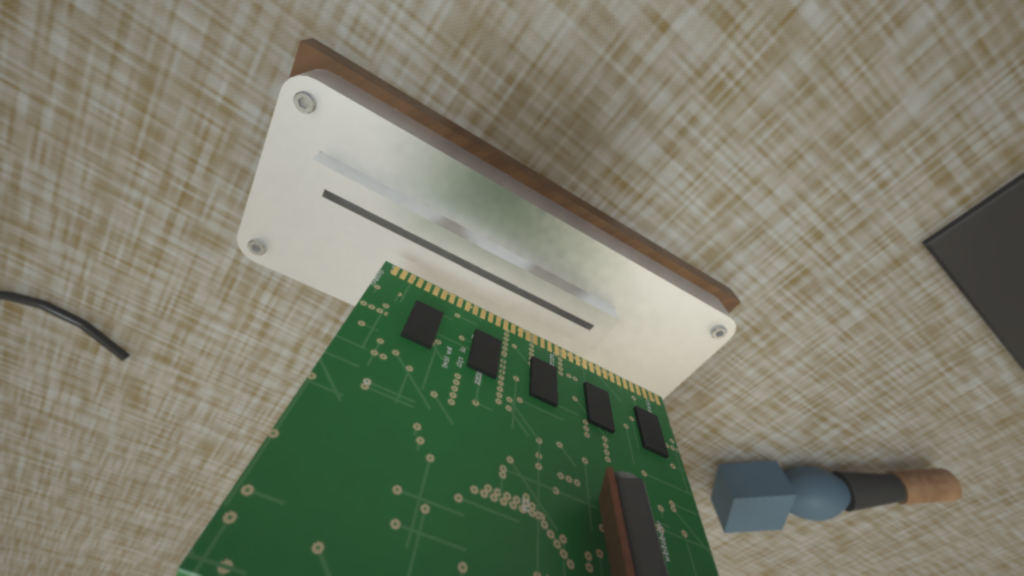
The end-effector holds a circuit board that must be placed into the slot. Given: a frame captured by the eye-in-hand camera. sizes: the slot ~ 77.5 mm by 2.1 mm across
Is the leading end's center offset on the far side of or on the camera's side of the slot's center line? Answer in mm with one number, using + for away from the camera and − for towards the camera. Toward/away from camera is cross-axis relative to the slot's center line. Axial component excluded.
10.4
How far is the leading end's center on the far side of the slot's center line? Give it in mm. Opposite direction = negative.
10.4
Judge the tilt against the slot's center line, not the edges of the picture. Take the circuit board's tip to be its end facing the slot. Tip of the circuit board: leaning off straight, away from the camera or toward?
Away
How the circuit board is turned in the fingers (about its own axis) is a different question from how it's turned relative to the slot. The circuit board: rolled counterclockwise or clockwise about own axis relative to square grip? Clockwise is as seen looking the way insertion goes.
Clockwise
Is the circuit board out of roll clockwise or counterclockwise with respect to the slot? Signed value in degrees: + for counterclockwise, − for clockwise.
2
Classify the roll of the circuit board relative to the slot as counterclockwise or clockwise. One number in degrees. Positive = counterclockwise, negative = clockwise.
2
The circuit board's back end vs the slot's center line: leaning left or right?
Left
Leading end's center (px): (531, 335)
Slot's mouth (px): (470, 266)
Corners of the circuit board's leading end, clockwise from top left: (393, 263), (656, 393), (652, 397), (390, 269)
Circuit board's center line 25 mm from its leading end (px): (529, 412)
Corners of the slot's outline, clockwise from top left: (329, 191), (590, 323), (586, 328), (326, 198)
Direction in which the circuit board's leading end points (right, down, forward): [0.06, -0.50, 0.86]
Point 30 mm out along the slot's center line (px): (459, 342)
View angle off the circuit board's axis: 36°
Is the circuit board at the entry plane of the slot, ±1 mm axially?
No
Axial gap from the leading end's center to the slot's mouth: 14.4 mm
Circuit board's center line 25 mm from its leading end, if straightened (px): (537, 416)
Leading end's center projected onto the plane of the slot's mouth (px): (529, 301)
